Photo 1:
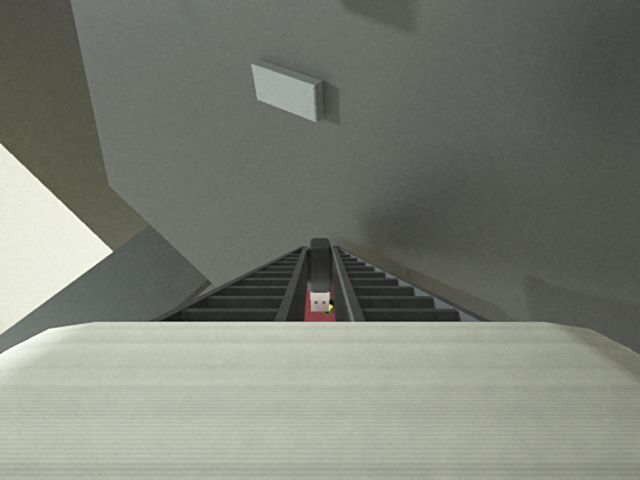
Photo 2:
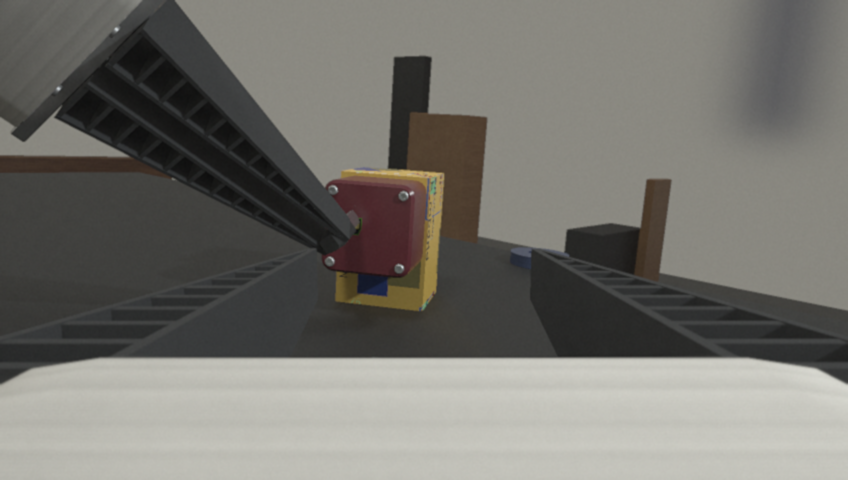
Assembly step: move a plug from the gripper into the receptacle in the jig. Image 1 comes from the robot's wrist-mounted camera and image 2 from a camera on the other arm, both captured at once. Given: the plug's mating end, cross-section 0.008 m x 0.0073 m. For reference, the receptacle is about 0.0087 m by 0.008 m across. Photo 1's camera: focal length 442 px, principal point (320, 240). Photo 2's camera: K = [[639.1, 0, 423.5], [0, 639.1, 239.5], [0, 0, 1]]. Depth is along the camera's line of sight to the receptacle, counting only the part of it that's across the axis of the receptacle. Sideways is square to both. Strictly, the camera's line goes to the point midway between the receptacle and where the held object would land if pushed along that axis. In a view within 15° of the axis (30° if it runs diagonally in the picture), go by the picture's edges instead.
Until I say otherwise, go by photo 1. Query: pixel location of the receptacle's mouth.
(325, 303)
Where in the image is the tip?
(319, 306)
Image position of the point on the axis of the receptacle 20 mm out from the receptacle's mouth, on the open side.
(319, 275)
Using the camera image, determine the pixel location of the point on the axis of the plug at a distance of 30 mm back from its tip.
(320, 252)
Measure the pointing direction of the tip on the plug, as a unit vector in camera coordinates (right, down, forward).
[0.00, 0.83, 0.56]
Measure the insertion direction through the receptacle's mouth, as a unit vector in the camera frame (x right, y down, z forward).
[0.13, 0.71, 0.69]
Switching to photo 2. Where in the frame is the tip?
(351, 219)
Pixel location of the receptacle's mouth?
(352, 226)
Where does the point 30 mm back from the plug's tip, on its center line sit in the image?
(332, 241)
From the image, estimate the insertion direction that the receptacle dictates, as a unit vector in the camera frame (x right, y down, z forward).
[0.18, -0.16, 0.97]
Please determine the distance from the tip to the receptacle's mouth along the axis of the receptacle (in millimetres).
2.4 mm
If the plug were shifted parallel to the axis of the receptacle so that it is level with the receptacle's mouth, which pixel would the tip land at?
(352, 218)
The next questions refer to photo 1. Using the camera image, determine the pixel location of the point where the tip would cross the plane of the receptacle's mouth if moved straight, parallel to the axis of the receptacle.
(320, 309)
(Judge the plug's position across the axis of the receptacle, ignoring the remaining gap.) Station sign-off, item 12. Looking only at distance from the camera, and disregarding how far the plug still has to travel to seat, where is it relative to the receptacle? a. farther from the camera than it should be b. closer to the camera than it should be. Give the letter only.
b
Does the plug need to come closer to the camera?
No.
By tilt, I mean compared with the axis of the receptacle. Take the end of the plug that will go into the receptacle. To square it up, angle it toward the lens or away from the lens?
Away from the lens
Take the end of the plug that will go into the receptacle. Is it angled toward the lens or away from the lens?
Toward the lens
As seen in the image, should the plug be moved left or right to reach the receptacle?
Right
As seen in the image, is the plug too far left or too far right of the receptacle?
Too far left
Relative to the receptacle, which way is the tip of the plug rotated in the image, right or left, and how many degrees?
Left, 9 degrees
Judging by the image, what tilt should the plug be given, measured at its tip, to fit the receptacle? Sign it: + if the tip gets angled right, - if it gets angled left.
9°
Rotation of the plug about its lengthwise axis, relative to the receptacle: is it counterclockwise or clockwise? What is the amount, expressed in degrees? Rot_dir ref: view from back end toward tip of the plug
counterclockwise, 38°
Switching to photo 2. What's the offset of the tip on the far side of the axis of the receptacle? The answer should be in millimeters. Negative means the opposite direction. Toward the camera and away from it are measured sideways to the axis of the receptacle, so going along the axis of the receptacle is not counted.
-1.7
